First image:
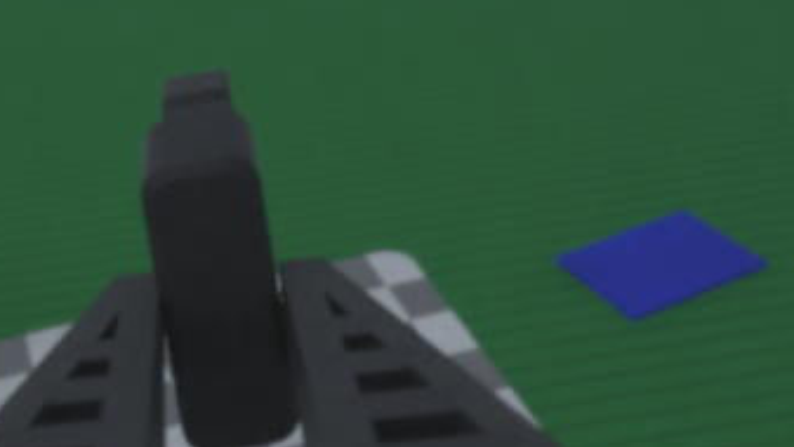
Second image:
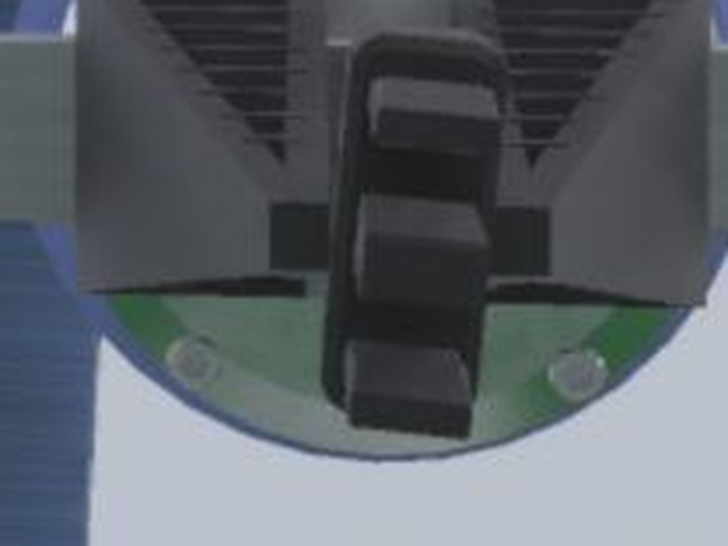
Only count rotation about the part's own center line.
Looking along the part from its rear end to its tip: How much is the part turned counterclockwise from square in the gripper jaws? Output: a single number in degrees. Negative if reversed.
5
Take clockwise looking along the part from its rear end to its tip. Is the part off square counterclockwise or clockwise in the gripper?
Counterclockwise
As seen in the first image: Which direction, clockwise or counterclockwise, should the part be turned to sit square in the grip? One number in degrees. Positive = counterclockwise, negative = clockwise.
-5
